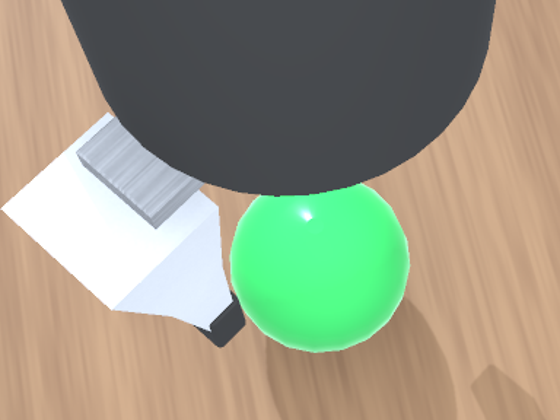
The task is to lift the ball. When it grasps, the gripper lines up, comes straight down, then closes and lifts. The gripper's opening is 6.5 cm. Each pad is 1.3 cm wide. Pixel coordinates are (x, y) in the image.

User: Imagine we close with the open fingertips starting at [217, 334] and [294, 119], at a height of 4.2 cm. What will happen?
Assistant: It slips out of the fingers as they lift.
